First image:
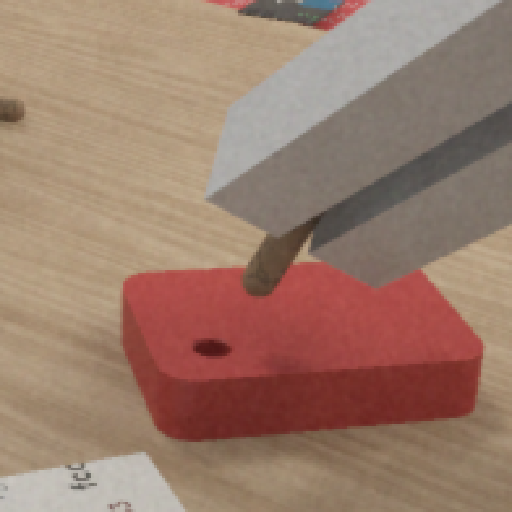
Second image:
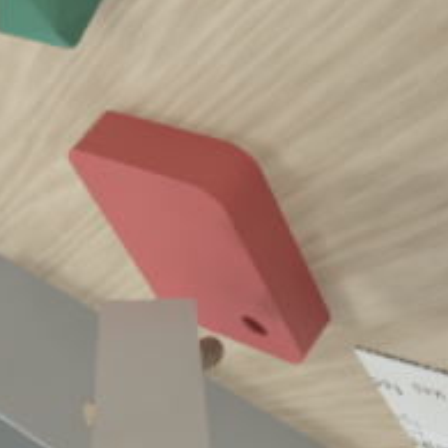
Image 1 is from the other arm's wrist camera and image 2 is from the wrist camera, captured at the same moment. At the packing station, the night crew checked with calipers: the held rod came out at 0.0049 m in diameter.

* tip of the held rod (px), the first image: (250, 294)
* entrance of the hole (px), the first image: (212, 347)
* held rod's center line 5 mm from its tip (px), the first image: (270, 263)
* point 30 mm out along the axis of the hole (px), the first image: (223, 135)
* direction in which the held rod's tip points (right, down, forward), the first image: [-0.53, 0.80, 0.27]
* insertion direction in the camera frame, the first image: [-0.06, 0.88, 0.47]
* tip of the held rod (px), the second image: (219, 345)
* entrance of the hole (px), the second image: (253, 326)
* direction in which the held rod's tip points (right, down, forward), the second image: [0.65, -0.30, 0.69]
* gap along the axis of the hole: 7.7 mm
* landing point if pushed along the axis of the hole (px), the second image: (245, 310)
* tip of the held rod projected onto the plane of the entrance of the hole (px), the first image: (247, 345)

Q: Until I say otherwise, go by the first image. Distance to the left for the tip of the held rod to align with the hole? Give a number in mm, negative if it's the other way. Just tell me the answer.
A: 4.6

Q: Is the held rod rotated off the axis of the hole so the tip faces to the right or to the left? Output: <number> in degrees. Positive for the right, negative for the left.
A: -28

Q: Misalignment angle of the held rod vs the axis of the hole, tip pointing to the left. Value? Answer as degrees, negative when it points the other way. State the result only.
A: 28

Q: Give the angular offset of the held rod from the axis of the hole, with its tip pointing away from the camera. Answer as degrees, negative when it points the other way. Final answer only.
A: -9

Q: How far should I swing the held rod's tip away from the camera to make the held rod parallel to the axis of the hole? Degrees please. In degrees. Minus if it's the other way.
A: 9
